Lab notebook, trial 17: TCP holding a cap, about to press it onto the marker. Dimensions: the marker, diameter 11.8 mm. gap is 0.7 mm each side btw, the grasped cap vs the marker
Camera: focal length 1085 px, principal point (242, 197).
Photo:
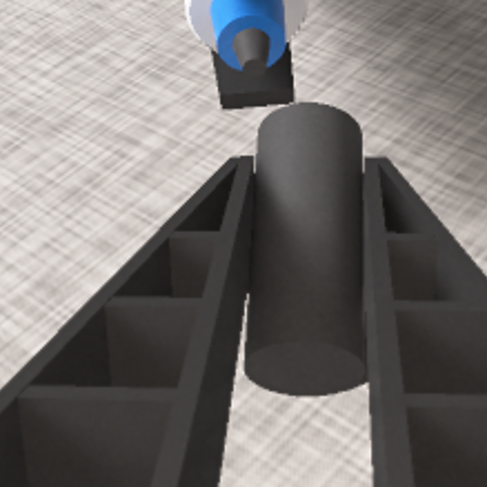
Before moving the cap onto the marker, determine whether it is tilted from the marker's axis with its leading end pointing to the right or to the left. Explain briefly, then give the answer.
Leading end at (309, 135)
30 mm back along its center line: (305, 317)
If it were straight, that would be at (337, 294)
The difference has a component of 34.4 px to the left
At about 7.92 px/mm, that's 34.4 / 7.92 = 4.3 mm
Its tail end leans asin(4.3 / 30) = 8° that way, so its leading end points to the right
Answer: right

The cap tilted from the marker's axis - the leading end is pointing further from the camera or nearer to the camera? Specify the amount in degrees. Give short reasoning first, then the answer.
If it were straight, the cap would be seen about 42° from end-on
It's seen about 51° from end-on
Its tail end leans 51 - 42 = 9° further from the camera, so its leading end points nearer to the camera
Answer: nearer, 9°

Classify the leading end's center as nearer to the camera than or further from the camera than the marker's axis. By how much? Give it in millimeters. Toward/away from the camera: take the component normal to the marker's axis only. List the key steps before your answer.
Leading end at (309, 135), marker at (254, 68)
Gap along the axis ≈ 11.5 mm
Pushed straight on, it lands at (300, 84)
Its miss has a component of 23.4 px further from the camera
Scale that way ≈ 5.19 px/mm
Offset = 23.4 / 5.19 = 4.5 mm
Answer: further, 4.5 mm

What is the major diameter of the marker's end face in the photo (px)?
24 px

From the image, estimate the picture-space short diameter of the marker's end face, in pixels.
19 px

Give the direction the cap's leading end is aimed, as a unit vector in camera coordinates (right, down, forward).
[0.05, -0.81, 0.58]

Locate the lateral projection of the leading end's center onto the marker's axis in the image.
(260, 118)

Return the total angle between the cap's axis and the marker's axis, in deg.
12°
